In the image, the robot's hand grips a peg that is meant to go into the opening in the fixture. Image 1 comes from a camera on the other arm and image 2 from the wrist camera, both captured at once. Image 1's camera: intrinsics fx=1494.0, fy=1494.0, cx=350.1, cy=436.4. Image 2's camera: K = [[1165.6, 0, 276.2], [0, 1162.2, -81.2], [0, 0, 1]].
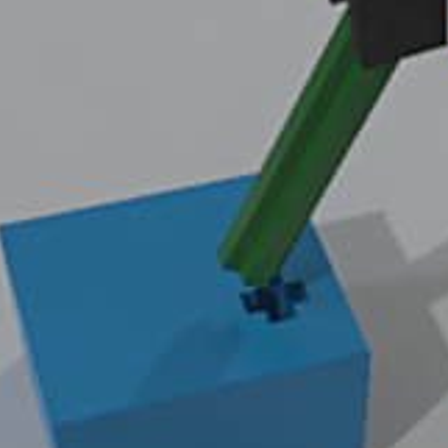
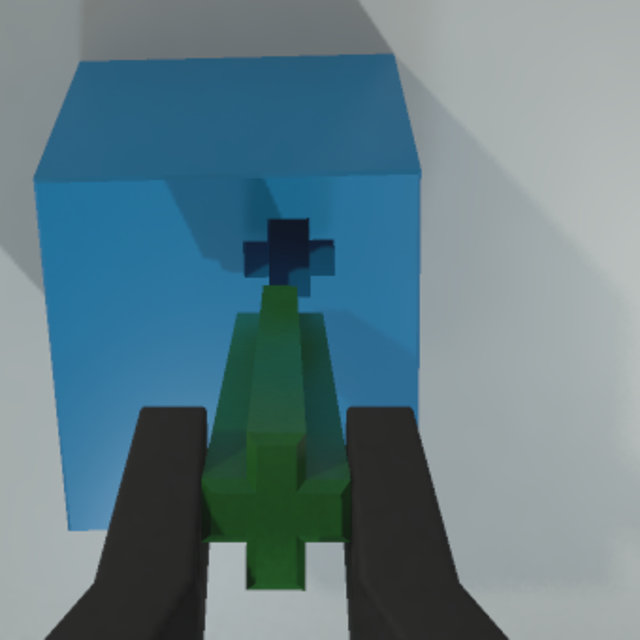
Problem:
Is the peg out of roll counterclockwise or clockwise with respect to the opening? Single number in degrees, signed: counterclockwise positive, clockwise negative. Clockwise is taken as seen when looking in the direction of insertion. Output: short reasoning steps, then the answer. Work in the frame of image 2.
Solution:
Across its tip, its midline runs from [243, 328] to [316, 328]
Matched to the opening, that would run from [243, 329] to [316, 327]
So it's rolled about 2° clockwise
Final answer: -2

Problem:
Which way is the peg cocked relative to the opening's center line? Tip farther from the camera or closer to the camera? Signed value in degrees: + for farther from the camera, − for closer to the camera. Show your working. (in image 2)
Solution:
Tip at [279, 328]
50 mm back along its center line: [278, 419]
If it were straight, that would be at [280, 603]
The difference has a component of 150.9 px closer to the camera
At about 7.07 px/mm, that's 150.9 / 7.07 = 21.3 mm
Its back end leans asin(21.3 / 50) = 25° that way, so its tip points farther from the camera
Final answer: 25

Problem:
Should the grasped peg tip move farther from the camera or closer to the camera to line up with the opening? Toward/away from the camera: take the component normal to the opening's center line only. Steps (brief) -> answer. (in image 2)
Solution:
Image 2: tip at [279, 328], opening at [289, 258]
Image 1: tip at [244, 268], opening at [274, 297]
Let g be the gap along the axis, d the offset away from image 2's camera, and s the offset to the right in image 2
s ≈ -1.5 mm
In image 2 it looks 10.5 mm out along the axis: 0.55 g + 0.84 d + 0.01 s = 10.5
In image 1 it looks 6.3 mm out along the axis: 0.68 g - 0.2 d - 0.71 s = 6.3
Solving: g = 9.5 mm, d = 6.3 mm
Final answer: closer

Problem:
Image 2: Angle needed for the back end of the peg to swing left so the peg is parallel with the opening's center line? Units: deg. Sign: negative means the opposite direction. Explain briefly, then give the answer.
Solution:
Tip at [279, 328]
50 mm back along its center line: [278, 419]
If it were straight, that would be at [280, 603]
The difference has a component of 0.7 px left
At about 8.8 px/mm, that's 0.7 / 8.8 = 0.1 mm
Its back end leans asin(0.1 / 50) = 0° that way
Final answer: 0
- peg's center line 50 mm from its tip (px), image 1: [345, 86]
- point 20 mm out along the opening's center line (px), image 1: [274, 233]
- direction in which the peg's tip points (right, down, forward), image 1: [-0.44, 0.64, 0.63]
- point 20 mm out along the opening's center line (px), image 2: [290, 337]
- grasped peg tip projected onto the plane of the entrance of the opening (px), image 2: [279, 292]
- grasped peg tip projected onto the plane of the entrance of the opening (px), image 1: [245, 297]

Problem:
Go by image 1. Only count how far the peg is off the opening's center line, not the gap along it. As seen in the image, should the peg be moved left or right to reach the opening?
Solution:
Right

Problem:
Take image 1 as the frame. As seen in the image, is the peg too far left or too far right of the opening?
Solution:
Too far left
